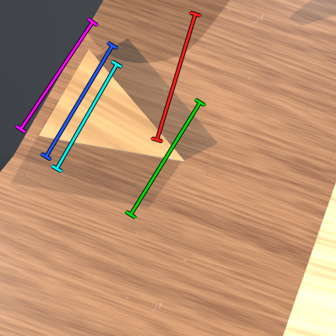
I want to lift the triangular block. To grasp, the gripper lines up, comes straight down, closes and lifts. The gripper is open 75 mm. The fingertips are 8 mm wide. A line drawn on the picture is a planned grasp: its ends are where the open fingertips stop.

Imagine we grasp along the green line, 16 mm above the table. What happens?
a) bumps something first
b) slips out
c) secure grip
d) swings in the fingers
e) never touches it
c
